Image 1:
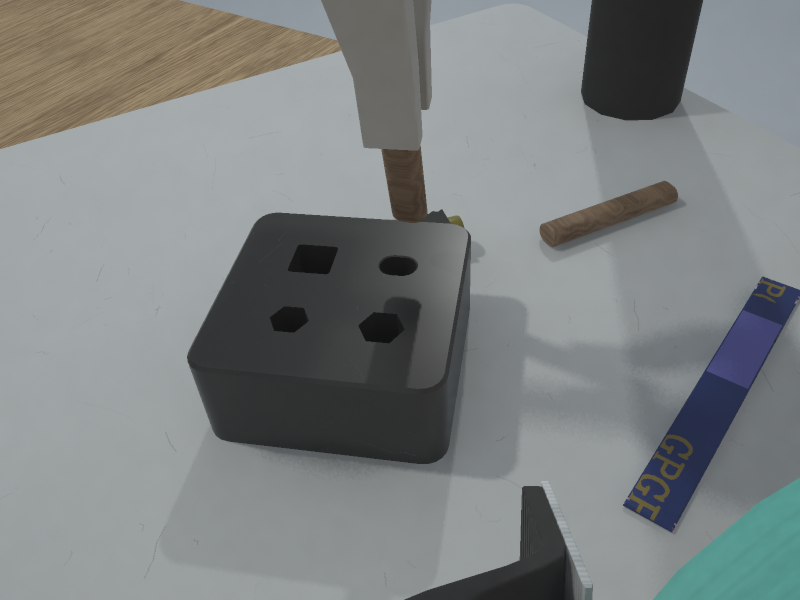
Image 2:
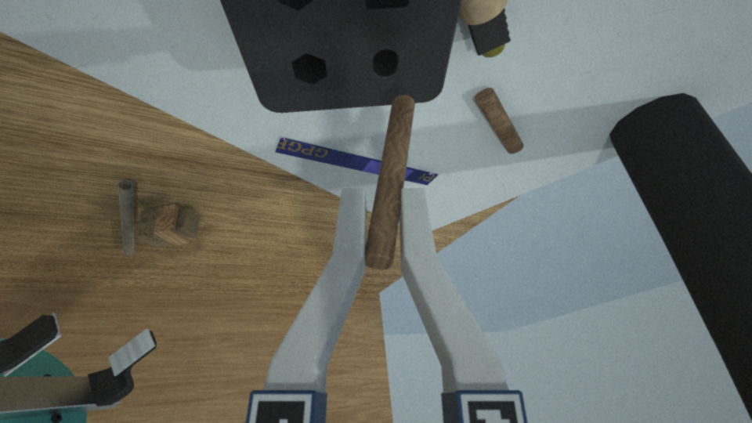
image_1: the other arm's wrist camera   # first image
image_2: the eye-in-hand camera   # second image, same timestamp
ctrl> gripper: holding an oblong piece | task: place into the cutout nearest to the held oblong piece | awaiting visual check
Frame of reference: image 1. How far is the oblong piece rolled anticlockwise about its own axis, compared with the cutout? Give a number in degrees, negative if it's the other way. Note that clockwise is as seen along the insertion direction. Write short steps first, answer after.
Across its tip, its midline runs from (394, 210) to (425, 215)
Matched to the cutout, that would run from (393, 211) to (426, 213)
So it's rolled about 7° clockwise
So: -7

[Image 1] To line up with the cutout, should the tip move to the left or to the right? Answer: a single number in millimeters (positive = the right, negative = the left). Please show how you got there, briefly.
Tip at (409, 212), cutout at (398, 265)
Gap along the axis ≈ 22.0 mm
Pushed straight in, it lands at (412, 257)
Its miss has a component of 14.4 px to the right
Scale that way ≈ 2.52 px/mm
Offset = 14.4 / 2.52 = 5.7 mm
So: -5.7

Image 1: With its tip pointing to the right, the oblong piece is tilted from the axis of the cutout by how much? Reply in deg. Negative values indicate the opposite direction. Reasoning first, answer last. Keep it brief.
Tip at (409, 212)
30 mm back along its center line: (402, 157)
If it were straight, that would be at (406, 143)
The difference has a component of 4.9 px to the left
At about 2.87 px/mm, that's 4.9 / 2.87 = 1.7 mm
Its rear end leans asin(1.7 / 30) = 3° that way, so its tip points to the right
So: 3

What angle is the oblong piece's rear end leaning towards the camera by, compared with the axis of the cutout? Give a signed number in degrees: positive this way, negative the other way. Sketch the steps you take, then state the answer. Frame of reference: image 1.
Tip at (409, 212)
30 mm back along its center line: (402, 157)
If it were straight, that would be at (406, 143)
The difference has a component of 11.2 px nearer to the camera
At about 1.54 px/mm, that's 11.2 / 1.54 = 7.3 mm
Its rear end leans asin(7.3 / 30) = 14° that way, so its tip points further from the camera
So: 14

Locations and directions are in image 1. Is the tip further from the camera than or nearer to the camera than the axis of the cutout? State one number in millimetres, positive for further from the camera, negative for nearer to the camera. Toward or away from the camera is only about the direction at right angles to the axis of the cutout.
4.4

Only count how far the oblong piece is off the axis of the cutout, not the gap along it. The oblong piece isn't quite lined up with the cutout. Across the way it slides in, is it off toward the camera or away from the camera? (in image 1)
away
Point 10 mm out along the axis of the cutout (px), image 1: (396, 245)
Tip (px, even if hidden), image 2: (402, 105)
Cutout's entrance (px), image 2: (385, 64)
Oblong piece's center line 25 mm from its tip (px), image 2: (395, 149)
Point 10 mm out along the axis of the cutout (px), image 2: (387, 79)
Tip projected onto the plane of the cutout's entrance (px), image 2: (396, 72)

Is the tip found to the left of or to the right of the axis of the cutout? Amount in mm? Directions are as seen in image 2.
Right, 4.5 mm
